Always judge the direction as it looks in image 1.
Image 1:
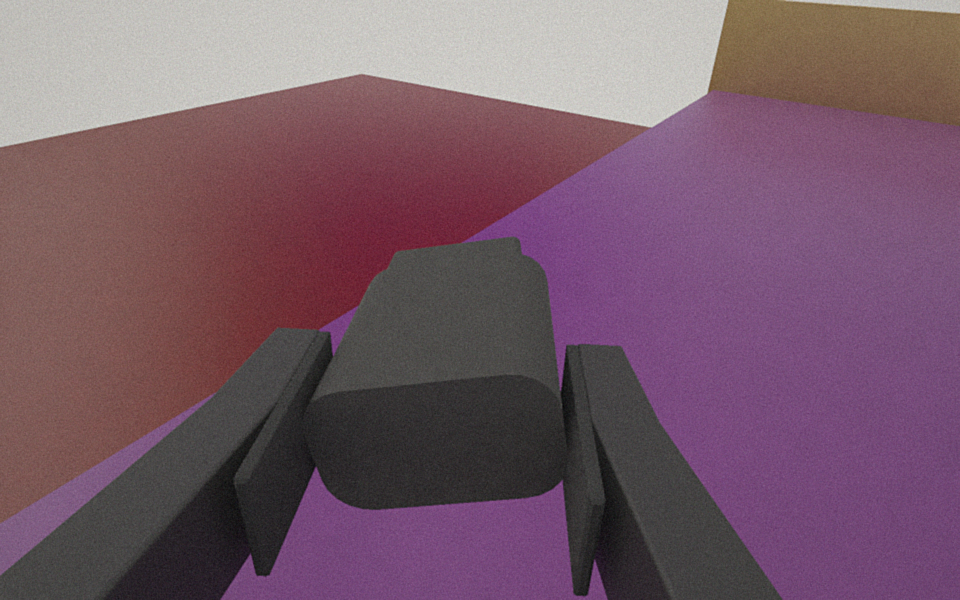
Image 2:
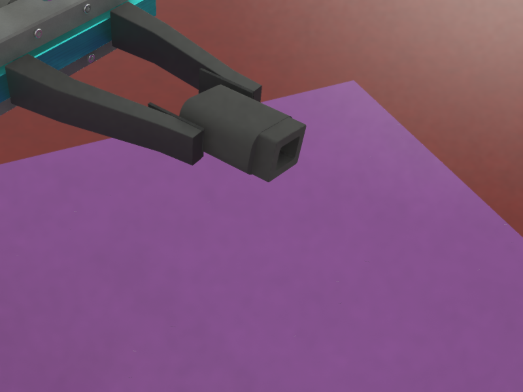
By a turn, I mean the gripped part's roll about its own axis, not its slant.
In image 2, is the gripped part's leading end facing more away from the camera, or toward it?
Toward
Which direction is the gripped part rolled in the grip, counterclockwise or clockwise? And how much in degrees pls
Counterclockwise, 11°
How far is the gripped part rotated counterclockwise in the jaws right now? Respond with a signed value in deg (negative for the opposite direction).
+11
